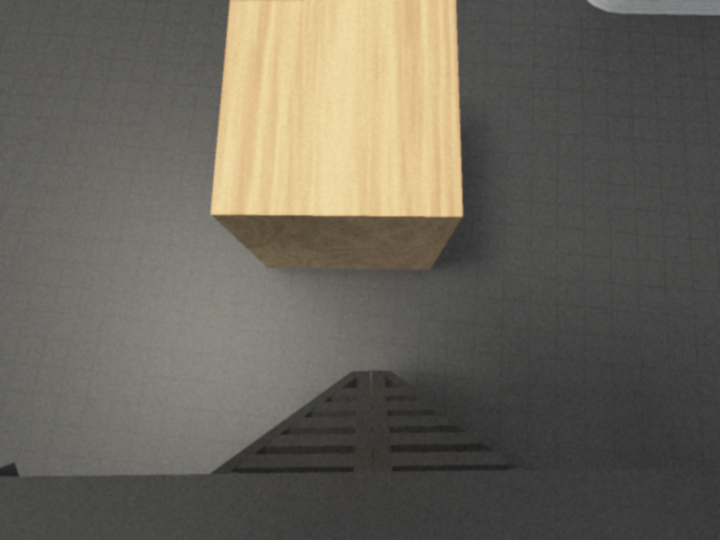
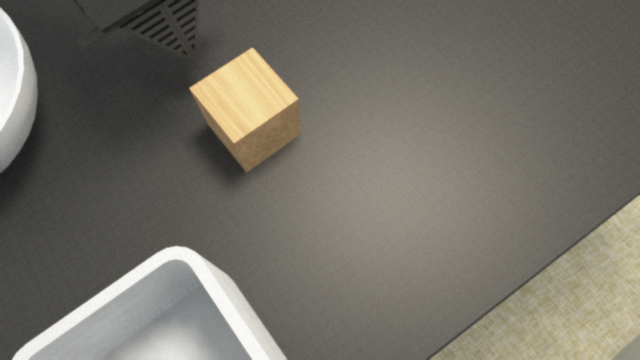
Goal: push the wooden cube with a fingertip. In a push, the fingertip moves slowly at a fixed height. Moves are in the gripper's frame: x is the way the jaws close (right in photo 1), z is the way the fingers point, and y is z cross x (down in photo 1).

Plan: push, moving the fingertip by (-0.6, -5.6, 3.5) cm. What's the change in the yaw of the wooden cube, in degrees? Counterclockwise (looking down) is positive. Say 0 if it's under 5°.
0
